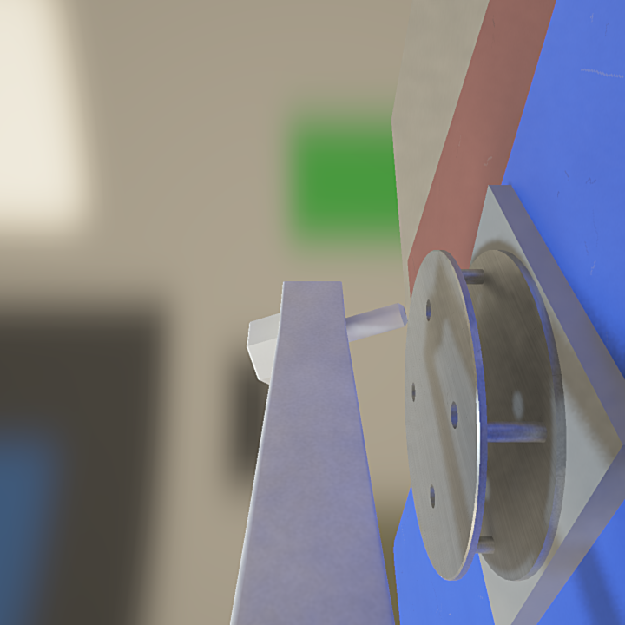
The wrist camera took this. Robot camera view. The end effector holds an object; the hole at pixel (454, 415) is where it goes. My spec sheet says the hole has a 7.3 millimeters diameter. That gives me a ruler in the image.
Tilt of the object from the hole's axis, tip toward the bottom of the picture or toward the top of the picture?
Up
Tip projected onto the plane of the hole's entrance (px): (447, 313)
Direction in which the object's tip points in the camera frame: [0.94, -0.28, -0.21]
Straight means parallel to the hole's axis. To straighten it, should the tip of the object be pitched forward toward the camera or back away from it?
The tip should be pitched back away from the camera.
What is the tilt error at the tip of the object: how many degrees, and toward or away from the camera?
14° toward the camera
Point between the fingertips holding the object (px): (312, 331)
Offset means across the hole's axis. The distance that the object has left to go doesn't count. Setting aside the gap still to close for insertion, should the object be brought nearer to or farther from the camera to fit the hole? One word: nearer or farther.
nearer
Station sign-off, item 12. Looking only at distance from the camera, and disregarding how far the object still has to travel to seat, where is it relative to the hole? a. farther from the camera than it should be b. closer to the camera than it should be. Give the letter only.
a
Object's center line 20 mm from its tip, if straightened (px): (334, 313)
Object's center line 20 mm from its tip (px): (338, 332)
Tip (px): (405, 313)
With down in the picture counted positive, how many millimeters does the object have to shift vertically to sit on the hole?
28 mm
